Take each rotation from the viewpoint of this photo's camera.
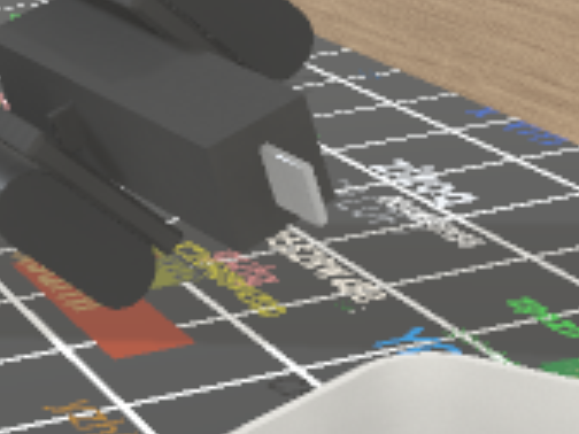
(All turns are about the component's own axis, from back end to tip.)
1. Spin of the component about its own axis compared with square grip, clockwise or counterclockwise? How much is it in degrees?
30.7° clockwise

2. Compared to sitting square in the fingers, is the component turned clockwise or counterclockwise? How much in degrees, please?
30.7° clockwise

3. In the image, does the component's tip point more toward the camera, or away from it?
Toward
